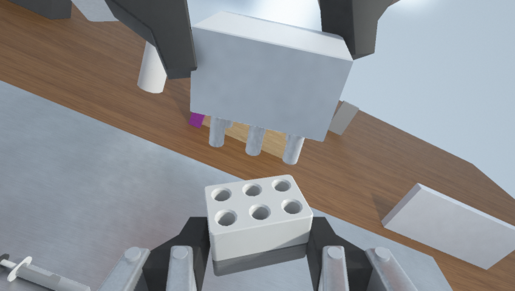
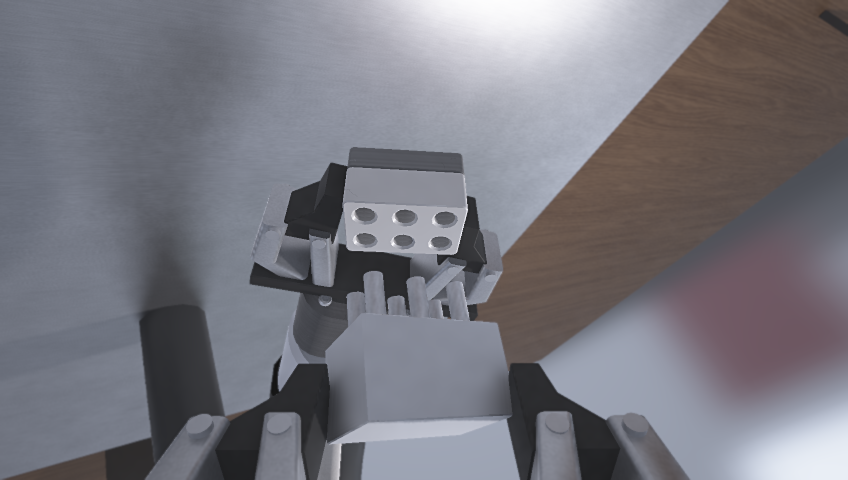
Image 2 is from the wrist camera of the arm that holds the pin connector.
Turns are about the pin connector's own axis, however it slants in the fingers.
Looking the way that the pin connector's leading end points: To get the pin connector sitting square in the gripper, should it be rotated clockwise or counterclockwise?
counterclockwise
